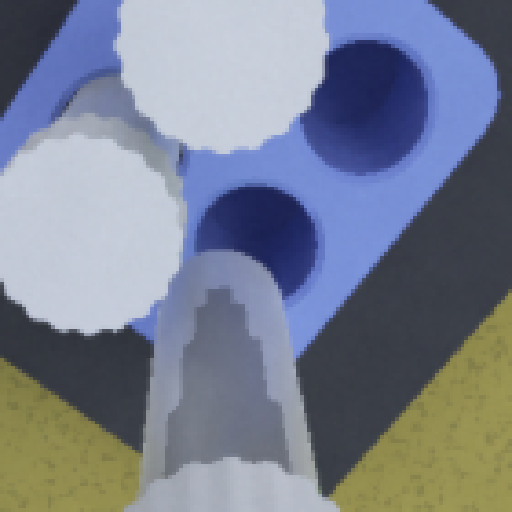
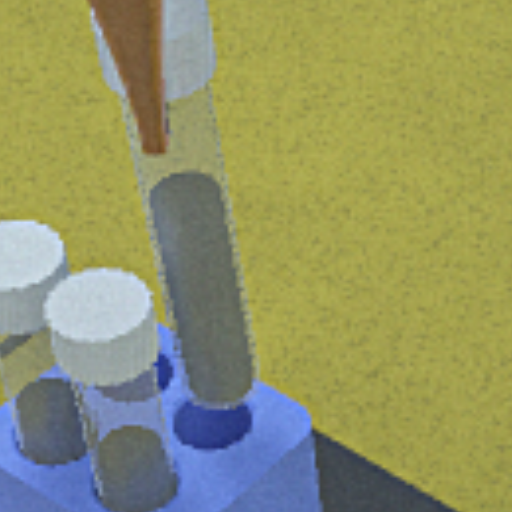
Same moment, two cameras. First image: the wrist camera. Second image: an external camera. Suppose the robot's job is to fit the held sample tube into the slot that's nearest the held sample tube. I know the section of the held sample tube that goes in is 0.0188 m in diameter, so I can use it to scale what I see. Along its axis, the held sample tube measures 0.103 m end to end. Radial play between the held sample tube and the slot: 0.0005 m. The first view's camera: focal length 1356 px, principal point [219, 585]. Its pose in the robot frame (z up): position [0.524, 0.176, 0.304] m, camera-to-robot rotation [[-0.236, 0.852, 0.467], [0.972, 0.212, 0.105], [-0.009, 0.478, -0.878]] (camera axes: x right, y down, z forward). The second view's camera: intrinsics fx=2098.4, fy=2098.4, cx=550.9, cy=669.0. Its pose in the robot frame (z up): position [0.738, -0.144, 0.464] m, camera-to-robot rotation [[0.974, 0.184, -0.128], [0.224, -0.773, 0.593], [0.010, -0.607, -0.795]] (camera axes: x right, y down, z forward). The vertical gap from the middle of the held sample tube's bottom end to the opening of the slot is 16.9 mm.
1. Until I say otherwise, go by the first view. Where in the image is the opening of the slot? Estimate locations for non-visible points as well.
[256, 249]

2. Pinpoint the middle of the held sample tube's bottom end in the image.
[220, 310]

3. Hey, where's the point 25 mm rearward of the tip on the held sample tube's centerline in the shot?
[222, 361]

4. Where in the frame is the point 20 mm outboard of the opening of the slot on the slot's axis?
[257, 284]

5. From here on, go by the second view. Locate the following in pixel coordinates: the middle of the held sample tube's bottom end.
[222, 384]

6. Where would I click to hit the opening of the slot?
[211, 417]

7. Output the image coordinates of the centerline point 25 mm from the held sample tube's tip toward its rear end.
[206, 305]

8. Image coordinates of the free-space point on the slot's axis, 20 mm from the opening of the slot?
[202, 359]

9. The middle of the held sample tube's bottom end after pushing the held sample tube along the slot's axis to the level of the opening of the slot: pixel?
[230, 433]

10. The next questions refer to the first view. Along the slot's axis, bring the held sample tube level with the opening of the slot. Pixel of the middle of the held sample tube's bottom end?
[221, 279]

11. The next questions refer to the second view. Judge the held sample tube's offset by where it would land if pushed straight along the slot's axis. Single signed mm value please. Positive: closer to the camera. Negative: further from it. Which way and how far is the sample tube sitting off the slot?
6.4

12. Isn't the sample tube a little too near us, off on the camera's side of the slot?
Yes

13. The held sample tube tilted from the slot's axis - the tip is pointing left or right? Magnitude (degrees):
1.4 degrees right

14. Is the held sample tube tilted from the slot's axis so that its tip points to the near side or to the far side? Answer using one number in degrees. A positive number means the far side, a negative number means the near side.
-1.4

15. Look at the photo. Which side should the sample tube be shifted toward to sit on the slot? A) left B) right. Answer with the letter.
A

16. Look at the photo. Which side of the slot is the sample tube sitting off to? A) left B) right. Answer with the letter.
B
